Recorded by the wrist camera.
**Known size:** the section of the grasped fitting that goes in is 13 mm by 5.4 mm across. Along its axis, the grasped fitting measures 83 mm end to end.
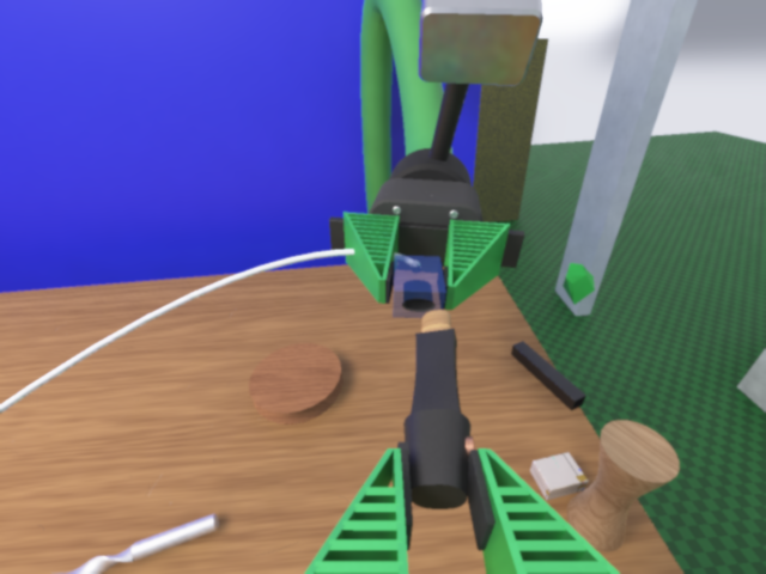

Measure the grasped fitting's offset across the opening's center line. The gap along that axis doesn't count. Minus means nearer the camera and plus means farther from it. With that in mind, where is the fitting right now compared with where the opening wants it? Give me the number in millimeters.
+2 mm

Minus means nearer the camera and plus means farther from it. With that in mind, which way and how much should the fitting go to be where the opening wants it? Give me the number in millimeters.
-2 mm

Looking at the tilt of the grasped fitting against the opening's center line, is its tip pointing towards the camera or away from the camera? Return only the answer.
away

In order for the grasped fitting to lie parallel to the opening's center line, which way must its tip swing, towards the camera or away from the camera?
towards

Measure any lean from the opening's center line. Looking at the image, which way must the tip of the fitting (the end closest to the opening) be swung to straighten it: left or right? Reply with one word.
left

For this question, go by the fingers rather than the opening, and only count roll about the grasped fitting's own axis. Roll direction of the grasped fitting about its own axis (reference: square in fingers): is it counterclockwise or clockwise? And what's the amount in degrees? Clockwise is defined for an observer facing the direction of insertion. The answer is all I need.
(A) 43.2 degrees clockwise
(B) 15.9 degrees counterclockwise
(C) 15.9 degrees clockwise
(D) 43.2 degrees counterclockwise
B

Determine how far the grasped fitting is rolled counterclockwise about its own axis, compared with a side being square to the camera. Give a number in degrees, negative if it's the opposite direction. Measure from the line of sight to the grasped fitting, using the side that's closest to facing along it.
10.4

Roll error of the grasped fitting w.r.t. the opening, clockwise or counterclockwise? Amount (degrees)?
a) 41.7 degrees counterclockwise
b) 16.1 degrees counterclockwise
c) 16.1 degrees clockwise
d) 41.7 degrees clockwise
b

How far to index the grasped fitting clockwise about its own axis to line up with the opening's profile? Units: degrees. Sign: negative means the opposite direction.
16.1

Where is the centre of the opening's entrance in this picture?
(418, 305)

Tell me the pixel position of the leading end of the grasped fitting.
(436, 314)

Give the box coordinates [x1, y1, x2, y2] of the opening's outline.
[403, 299, 433, 310]

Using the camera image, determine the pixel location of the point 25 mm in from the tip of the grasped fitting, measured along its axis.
(436, 350)

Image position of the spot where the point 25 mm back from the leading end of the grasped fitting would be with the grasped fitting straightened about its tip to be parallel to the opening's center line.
(441, 353)

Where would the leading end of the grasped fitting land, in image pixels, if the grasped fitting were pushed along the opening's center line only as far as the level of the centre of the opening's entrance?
(435, 306)

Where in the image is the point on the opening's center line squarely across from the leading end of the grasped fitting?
(419, 312)
